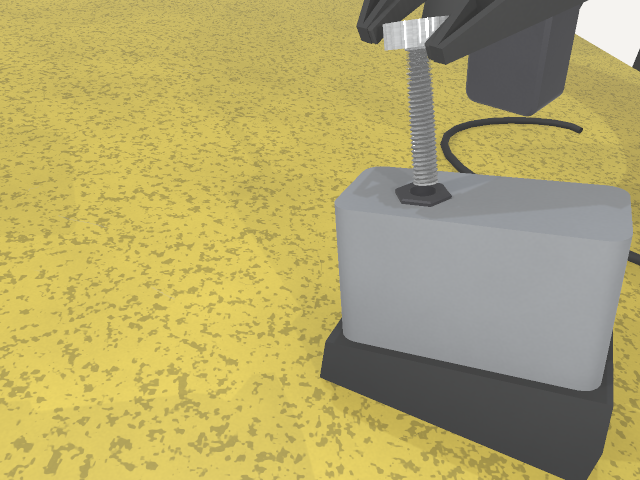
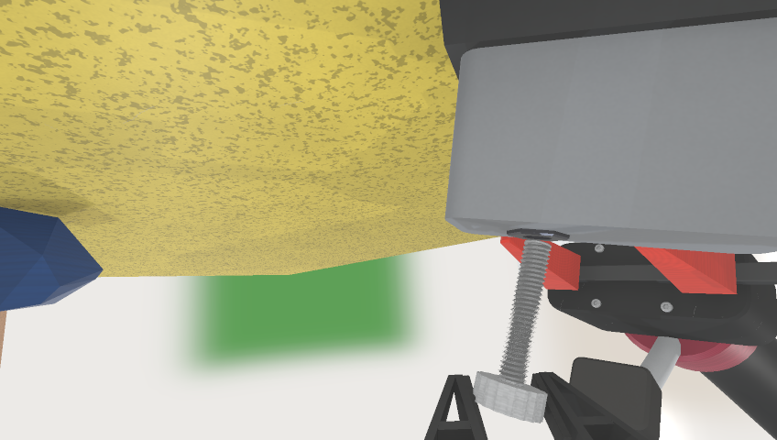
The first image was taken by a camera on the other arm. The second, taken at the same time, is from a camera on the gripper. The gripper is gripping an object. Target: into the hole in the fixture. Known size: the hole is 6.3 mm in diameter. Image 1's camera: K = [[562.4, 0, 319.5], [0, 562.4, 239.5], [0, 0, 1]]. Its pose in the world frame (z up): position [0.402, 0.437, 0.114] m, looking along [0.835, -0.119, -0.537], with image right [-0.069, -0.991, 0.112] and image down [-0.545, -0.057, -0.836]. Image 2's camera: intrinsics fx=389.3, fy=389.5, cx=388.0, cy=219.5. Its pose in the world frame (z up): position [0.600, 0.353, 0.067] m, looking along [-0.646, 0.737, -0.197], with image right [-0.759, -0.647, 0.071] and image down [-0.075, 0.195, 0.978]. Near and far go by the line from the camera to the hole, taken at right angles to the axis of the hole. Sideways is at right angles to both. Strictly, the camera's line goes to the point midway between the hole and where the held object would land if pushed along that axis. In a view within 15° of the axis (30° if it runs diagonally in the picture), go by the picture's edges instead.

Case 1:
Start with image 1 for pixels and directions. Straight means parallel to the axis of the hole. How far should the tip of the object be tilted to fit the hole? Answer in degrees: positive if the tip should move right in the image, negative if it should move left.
-4°
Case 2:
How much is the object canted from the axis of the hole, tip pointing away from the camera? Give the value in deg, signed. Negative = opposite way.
-9
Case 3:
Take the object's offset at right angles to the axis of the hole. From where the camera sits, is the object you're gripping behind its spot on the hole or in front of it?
Behind
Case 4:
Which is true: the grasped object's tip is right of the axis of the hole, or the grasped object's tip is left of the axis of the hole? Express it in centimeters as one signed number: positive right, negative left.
0.06
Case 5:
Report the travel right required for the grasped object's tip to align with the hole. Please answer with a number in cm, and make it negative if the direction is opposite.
-0.06
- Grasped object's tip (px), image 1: x=425, y=182
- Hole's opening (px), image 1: x=422, y=190
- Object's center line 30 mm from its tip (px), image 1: x=417, y=48
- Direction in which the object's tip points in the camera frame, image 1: [0.12, 0.94, 0.32]
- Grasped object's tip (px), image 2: x=537, y=243
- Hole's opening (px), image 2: x=537, y=237
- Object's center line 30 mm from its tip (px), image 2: x=511, y=380
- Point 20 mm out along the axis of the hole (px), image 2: x=530, y=326
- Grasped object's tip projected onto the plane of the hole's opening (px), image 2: x=538, y=237
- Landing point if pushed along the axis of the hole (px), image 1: x=425, y=188
